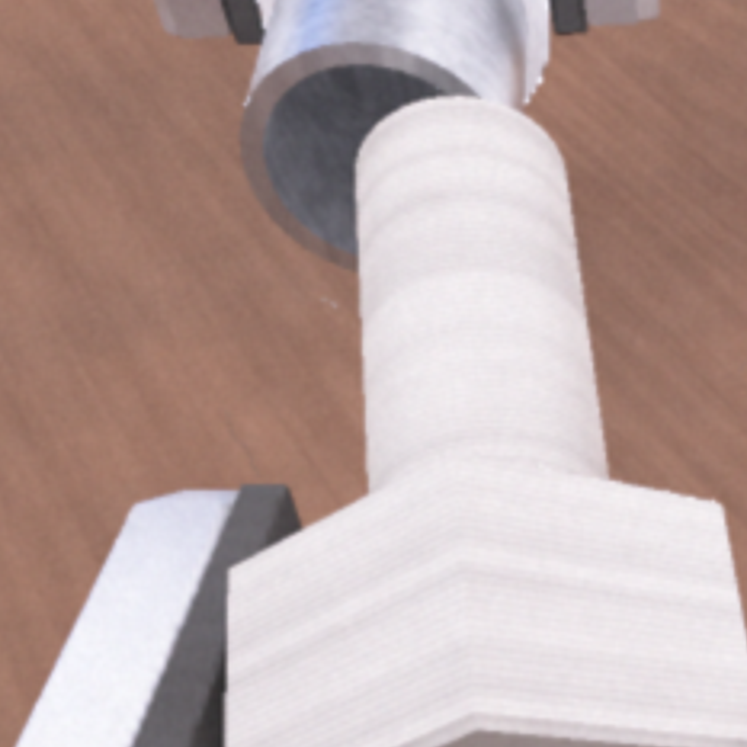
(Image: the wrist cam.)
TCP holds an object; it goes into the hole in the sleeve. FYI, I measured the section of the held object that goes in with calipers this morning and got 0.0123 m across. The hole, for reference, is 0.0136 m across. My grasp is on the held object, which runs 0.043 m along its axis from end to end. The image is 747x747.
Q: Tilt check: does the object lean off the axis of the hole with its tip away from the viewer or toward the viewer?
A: toward
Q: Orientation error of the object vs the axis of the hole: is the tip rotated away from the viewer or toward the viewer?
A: toward
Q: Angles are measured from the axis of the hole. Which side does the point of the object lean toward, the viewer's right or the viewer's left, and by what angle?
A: The viewer's left, 8°
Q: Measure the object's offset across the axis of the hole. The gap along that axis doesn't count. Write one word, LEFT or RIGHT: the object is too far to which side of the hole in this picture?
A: RIGHT
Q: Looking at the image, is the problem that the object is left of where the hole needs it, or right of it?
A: It's right of it.
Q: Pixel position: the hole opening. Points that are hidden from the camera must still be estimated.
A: [382, 169]
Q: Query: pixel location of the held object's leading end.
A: [462, 182]
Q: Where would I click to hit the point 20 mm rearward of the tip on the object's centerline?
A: [487, 445]
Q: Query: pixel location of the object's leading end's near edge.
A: [478, 98]
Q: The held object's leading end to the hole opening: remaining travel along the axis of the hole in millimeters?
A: 1 mm
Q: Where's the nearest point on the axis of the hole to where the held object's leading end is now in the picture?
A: [380, 181]
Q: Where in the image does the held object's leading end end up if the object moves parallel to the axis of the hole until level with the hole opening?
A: [464, 170]
